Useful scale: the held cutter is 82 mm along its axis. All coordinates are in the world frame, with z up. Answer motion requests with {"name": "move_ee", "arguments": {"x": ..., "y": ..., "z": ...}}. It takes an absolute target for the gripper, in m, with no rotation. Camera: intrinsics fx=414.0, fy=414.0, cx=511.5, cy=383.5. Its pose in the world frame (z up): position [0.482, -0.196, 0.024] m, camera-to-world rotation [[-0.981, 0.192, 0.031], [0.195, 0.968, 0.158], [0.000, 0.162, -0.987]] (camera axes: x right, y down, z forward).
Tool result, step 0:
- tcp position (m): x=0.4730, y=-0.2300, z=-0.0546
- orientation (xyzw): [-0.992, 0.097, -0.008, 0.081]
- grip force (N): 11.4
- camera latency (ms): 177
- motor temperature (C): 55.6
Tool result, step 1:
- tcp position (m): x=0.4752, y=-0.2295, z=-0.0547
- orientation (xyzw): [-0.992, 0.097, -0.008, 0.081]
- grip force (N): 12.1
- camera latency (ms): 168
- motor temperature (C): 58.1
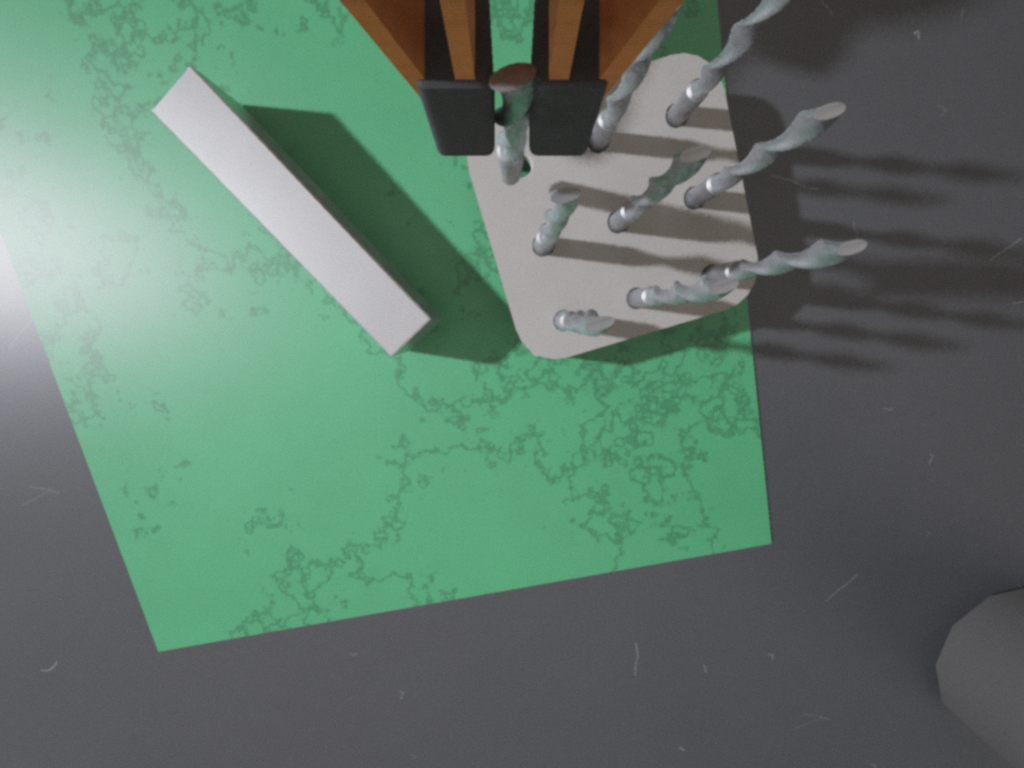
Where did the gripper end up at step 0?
x=0.4730, y=-0.2300, z=-0.0546
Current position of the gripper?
x=0.4752, y=-0.2295, z=-0.0547
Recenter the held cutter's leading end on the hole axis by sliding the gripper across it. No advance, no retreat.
{"name": "move_ee", "arguments": {"x": 0.4705, "y": -0.2347, "z": -0.0547}}
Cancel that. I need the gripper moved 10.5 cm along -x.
{"name": "move_ee", "arguments": {"x": 0.3702, "y": -0.2295, "z": -0.0547}}
